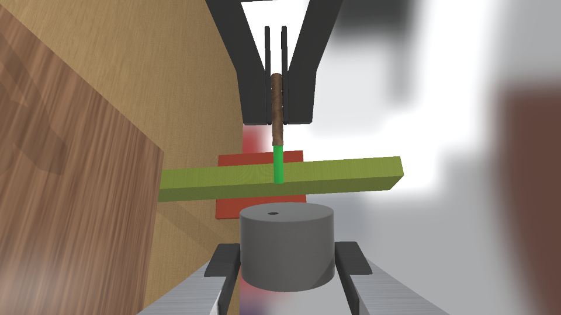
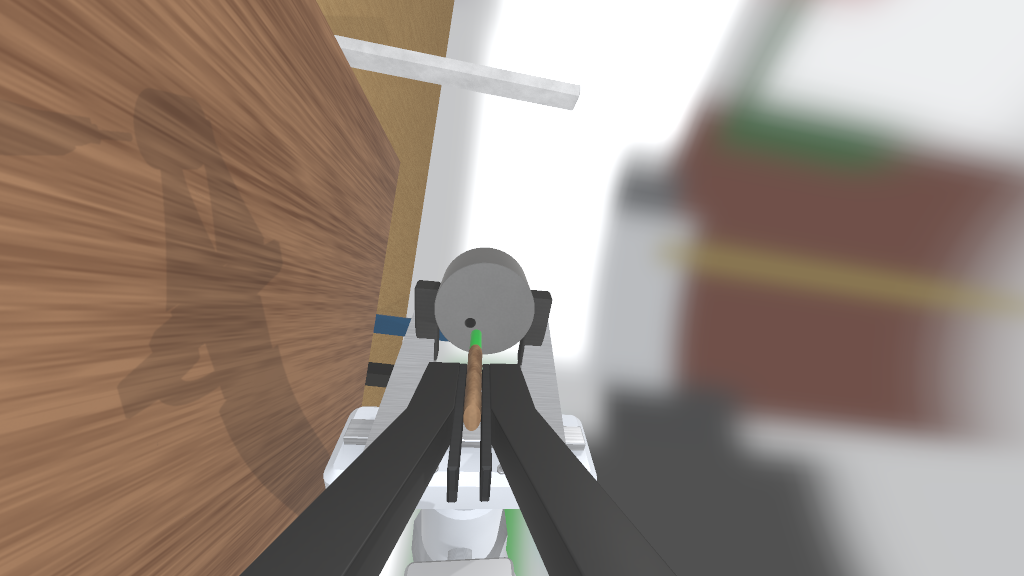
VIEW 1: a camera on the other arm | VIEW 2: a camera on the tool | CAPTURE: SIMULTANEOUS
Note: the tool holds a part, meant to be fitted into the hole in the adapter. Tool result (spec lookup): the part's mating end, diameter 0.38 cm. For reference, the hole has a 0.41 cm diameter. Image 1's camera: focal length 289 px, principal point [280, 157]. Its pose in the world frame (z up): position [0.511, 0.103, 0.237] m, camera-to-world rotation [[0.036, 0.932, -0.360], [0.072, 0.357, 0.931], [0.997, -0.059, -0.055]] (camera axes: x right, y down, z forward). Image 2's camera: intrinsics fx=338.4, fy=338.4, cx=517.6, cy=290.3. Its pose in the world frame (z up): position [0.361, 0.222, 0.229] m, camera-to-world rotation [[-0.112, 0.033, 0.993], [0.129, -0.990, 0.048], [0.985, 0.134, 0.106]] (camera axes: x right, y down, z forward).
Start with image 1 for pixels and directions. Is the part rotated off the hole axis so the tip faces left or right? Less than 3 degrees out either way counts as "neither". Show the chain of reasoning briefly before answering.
Tip at [278, 183]
30 mm back along its center line: [277, 105]
If it were straight, that would be at [277, 105]
The difference has a component of 0.0 px right
At about 2.59 px/mm, that's 0.0 / 2.59 = 0.0 mm
Its back end leans asin(0.0 / 30) = 0° that way
So: neither

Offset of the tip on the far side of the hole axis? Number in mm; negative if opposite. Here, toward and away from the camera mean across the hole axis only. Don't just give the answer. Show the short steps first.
Image 1: tip at [278, 183], hole at [273, 213]
Image 2: tip at [476, 334], hole at [470, 322]
Let g be the gap along the axis, d the offset away from image 1's camera, and s the offset to the right in image 1
s ≈ 2.5 mm
In image 1 it looks 11.5 mm out along the axis: 0.98 g + 0.21 d = 11.5
In image 2 it looks 3.7 mm out along the axis: 0.44 g - 0.9 d - 0.04 s = 3.7
Solving: g = 11.4 mm, d = 1.4 mm
So: +1.4
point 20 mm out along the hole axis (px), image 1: [271, 161]
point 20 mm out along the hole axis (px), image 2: [467, 349]
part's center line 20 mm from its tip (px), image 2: [474, 366]
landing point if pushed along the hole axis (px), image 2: [476, 319]
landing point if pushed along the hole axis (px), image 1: [279, 212]

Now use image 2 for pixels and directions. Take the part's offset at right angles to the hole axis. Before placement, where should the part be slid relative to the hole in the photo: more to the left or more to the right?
It should be slid more to the left.

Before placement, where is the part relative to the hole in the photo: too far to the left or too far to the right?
It's too far to the right.
